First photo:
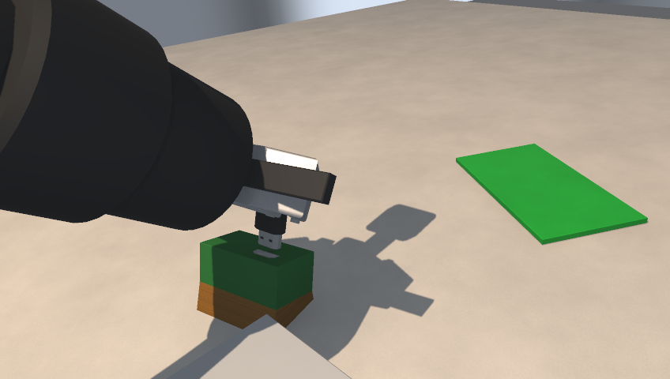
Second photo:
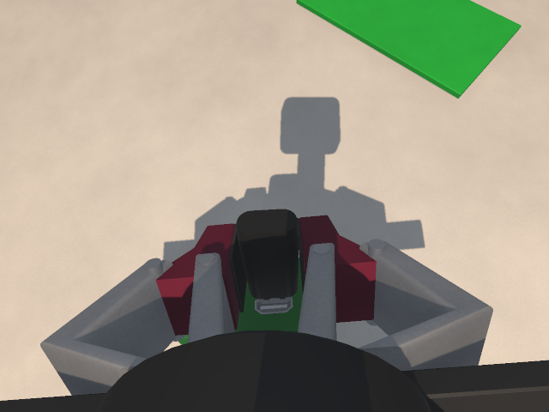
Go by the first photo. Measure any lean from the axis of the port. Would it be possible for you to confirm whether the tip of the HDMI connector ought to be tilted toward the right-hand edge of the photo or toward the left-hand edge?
It ought to be tilted toward the right-hand edge.
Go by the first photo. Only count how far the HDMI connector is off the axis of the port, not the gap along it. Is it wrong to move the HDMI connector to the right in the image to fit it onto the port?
Yes
